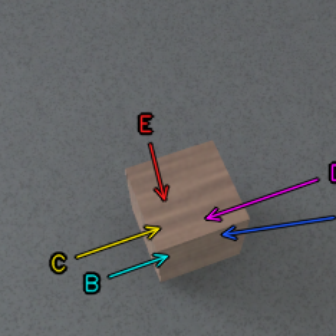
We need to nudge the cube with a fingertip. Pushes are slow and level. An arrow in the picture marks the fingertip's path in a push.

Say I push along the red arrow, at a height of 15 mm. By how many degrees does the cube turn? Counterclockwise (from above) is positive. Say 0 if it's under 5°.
13

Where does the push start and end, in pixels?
From [150, 144] to [164, 199]
